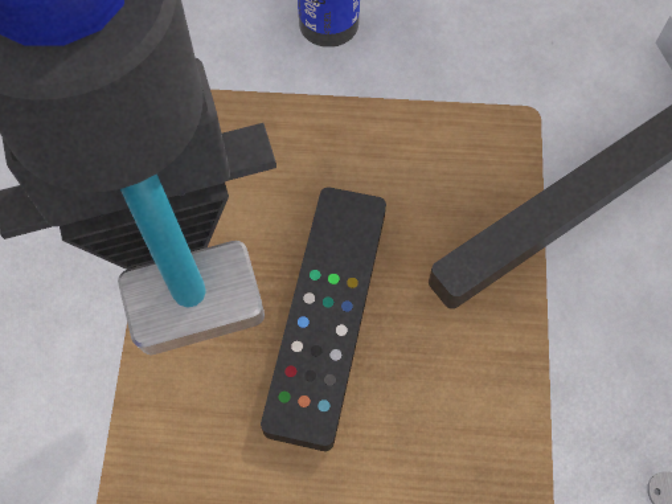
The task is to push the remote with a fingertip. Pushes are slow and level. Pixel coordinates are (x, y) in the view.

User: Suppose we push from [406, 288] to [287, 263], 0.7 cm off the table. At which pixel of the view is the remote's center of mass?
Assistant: [326, 313]

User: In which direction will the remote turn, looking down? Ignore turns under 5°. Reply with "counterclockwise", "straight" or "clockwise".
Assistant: counterclockwise
